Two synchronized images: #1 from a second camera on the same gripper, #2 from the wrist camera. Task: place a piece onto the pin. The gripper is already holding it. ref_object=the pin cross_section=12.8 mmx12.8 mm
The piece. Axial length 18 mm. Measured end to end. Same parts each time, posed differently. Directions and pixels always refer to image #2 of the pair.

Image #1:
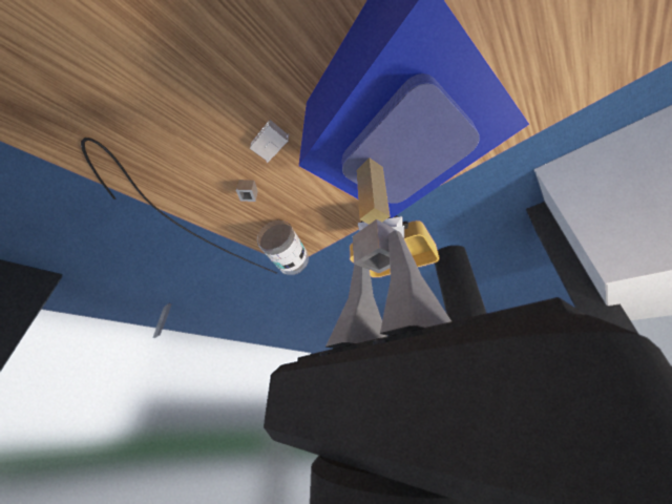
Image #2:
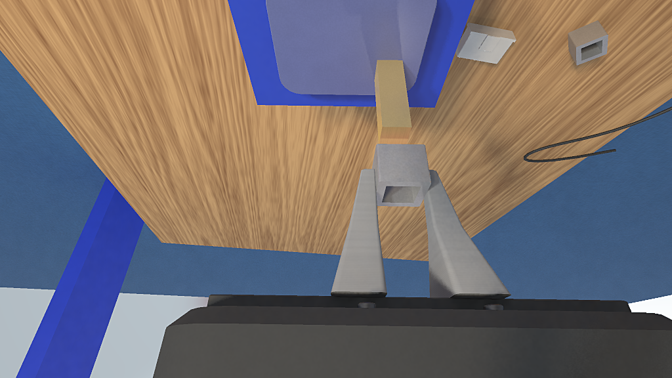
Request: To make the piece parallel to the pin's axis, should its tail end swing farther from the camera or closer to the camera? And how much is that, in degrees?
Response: 0 degrees
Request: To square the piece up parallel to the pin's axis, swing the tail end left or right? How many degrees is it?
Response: 0 degrees
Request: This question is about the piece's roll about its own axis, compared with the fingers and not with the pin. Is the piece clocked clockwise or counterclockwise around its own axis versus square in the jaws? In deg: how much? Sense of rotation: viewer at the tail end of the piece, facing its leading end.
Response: 0 degrees
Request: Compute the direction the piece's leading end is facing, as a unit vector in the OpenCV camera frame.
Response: [0.01, -0.86, 0.51]

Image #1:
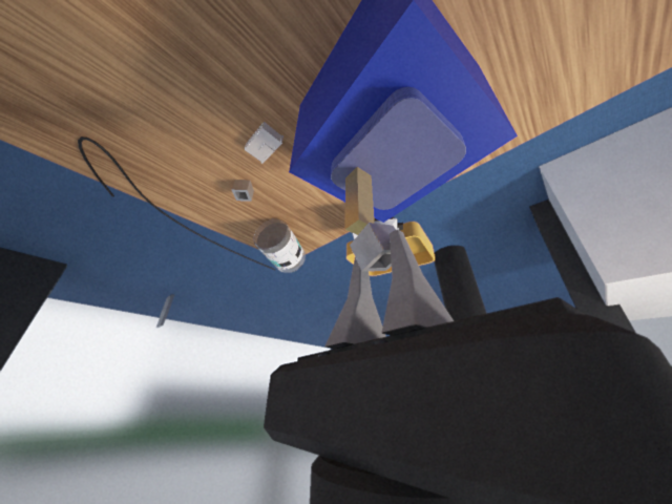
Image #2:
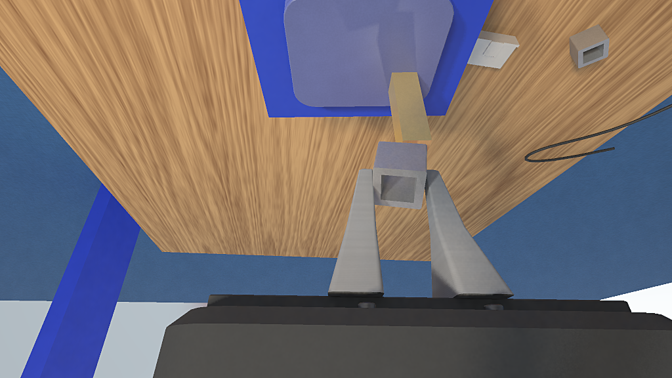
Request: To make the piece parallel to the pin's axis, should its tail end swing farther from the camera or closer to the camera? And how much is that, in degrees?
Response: farther, 20 degrees
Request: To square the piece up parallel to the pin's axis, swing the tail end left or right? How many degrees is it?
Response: right, 8 degrees
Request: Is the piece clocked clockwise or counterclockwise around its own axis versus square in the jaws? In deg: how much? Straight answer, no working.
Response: counterclockwise, 4 degrees
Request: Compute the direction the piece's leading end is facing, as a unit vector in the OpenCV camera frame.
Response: [0.21, -0.66, 0.72]

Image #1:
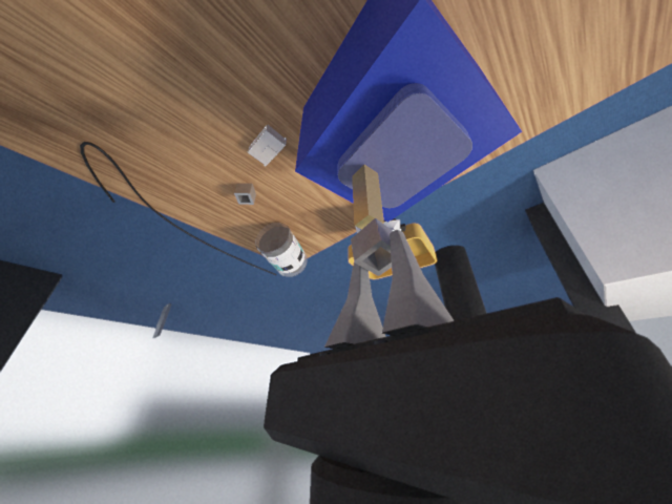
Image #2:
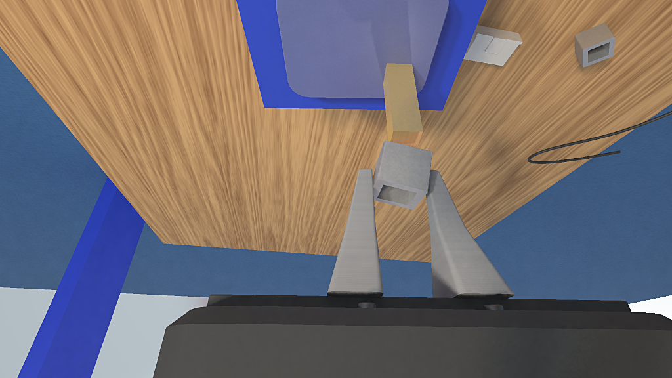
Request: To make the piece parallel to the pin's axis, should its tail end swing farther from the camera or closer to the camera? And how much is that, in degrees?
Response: closer, 2 degrees
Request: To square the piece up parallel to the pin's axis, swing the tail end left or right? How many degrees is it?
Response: right, 14 degrees
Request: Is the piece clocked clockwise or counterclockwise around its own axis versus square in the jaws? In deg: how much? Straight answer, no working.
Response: clockwise, 4 degrees
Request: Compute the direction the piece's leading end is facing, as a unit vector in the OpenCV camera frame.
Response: [0.23, -0.88, 0.41]

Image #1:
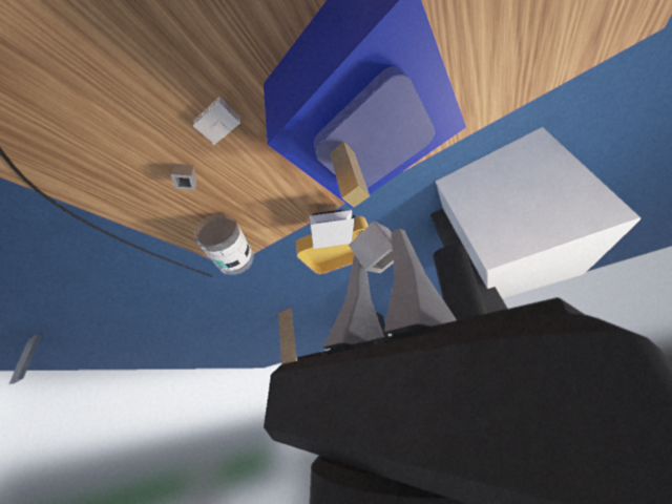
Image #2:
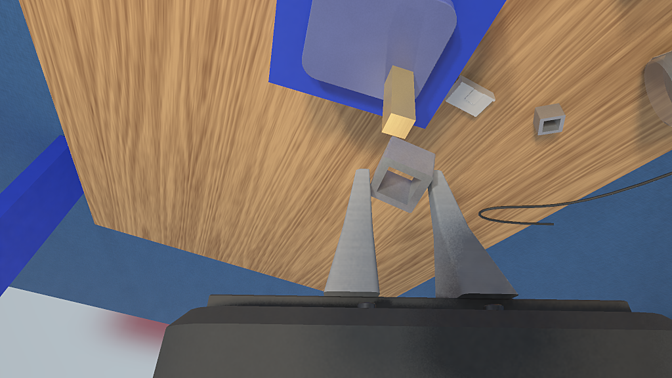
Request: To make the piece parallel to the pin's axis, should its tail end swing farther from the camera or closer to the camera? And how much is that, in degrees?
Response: farther, 15 degrees
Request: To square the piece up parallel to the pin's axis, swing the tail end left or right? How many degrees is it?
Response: right, 8 degrees
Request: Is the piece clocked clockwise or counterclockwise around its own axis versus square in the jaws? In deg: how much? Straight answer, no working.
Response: clockwise, 16 degrees
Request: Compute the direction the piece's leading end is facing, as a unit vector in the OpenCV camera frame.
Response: [0.29, -0.56, 0.77]

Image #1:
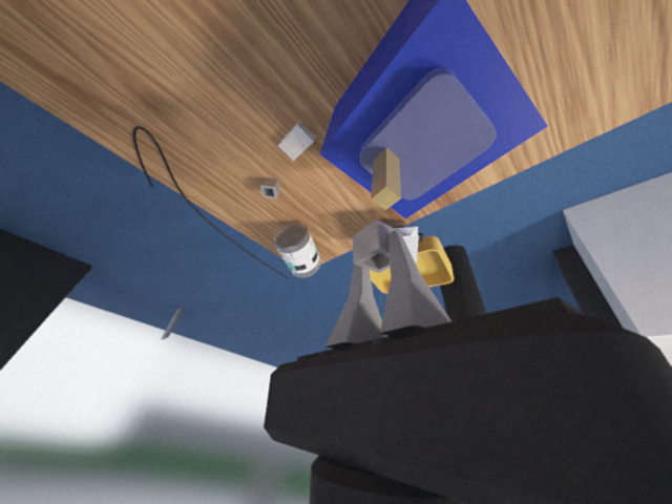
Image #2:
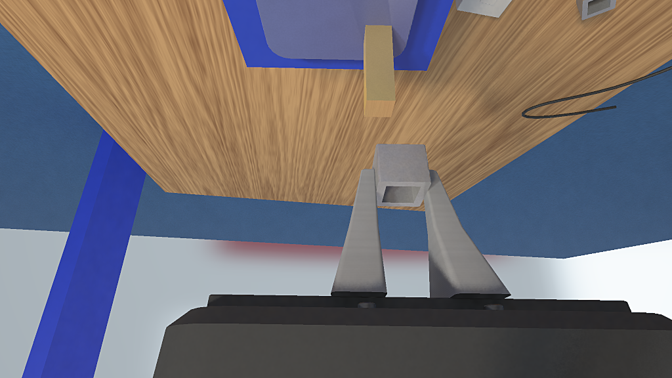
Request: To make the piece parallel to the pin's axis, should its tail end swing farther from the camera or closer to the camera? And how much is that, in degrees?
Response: farther, 9 degrees
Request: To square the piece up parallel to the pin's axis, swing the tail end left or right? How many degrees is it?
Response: left, 2 degrees
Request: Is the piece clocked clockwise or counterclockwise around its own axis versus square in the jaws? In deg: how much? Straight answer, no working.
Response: 0 degrees
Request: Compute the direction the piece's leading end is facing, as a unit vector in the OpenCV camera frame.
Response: [0.01, -0.86, 0.51]
